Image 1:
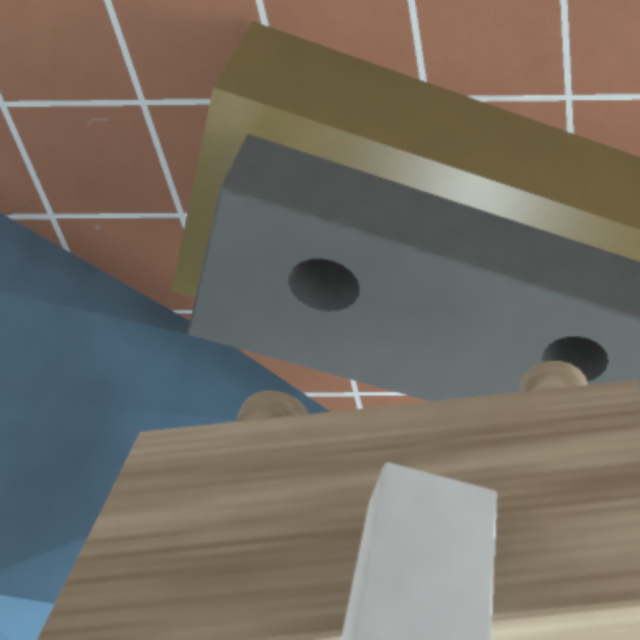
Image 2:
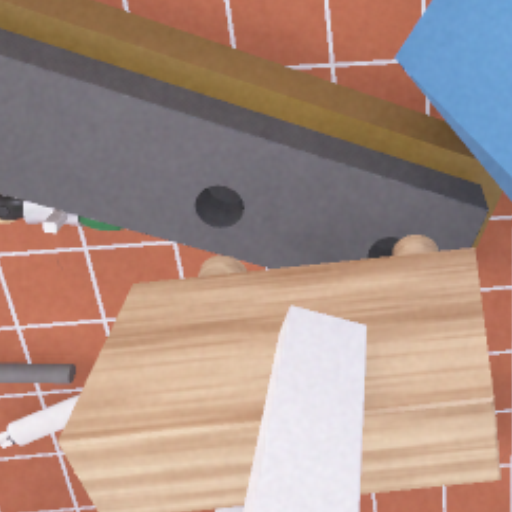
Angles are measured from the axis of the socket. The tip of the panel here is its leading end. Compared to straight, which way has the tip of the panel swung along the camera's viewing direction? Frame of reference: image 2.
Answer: Toward the camera
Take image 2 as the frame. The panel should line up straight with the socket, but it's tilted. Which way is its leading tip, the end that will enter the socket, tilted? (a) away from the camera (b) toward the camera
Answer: b
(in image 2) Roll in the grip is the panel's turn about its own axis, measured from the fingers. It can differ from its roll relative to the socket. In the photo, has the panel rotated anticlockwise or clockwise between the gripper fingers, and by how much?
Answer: It has rotated 28° anticlockwise between the fingers.
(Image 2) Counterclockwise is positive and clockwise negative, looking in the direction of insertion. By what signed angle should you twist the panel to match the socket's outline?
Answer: -28°
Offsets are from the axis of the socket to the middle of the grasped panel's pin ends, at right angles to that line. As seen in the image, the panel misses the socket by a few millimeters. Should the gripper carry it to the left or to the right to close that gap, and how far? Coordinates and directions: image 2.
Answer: To the left, 3.0 mm
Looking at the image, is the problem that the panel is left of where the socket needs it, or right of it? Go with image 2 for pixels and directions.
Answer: It's right of it.
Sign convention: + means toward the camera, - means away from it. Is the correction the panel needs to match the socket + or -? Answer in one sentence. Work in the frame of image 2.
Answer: The correction is -.
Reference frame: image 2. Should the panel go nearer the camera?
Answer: No
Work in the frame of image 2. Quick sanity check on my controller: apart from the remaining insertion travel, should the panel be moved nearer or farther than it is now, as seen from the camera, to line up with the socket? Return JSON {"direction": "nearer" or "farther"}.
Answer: {"direction": "farther"}
